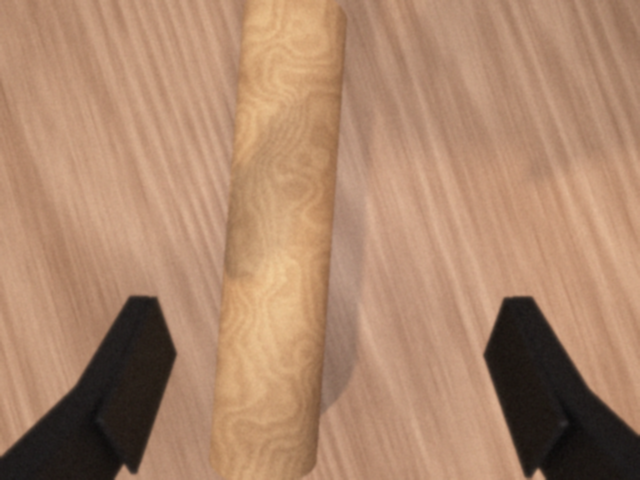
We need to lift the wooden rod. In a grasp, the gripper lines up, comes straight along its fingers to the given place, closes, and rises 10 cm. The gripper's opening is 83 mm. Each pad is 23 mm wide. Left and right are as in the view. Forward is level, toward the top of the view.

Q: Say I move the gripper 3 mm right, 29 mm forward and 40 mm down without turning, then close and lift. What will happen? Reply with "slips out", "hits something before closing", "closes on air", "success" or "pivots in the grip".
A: success

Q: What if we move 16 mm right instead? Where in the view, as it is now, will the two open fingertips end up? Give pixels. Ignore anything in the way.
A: (231, 326) and (557, 327)

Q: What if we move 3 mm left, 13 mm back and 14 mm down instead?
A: (174, 362) and (463, 364)
